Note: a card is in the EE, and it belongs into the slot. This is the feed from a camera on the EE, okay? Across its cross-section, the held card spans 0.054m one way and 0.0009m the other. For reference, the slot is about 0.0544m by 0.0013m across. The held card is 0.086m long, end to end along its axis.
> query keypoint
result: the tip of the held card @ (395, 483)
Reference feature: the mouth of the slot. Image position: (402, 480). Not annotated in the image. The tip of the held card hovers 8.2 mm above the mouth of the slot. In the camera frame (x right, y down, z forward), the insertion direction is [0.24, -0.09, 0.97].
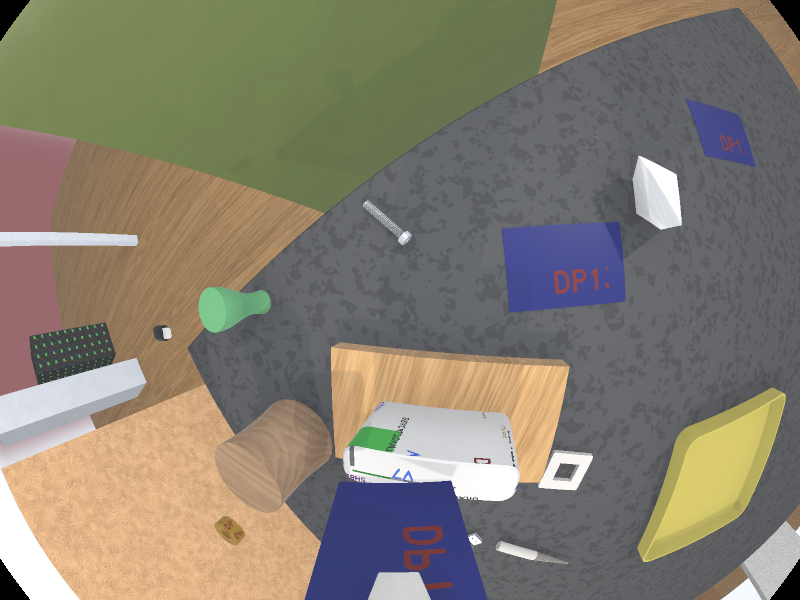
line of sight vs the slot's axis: 42°
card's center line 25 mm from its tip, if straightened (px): (380, 518)
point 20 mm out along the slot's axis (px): (392, 506)

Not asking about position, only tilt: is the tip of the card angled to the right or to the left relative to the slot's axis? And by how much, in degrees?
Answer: 13° left

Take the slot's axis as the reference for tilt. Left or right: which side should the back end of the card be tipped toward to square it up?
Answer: Left
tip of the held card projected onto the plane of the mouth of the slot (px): (399, 473)

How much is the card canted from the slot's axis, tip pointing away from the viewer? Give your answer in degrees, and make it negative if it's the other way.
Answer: 9

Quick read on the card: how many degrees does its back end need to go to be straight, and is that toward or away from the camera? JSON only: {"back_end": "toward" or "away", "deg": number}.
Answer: {"back_end": "away", "deg": 9}

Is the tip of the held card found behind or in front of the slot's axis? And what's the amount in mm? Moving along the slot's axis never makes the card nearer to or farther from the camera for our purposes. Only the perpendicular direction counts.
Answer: 4 mm in front

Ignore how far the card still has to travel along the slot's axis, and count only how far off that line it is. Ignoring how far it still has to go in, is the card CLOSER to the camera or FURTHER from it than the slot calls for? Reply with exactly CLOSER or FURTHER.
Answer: CLOSER

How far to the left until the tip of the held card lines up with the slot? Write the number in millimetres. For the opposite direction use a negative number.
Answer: -3

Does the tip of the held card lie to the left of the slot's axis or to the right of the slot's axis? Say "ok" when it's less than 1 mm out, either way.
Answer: left

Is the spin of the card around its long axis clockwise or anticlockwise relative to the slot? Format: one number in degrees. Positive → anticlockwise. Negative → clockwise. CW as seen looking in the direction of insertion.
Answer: 3
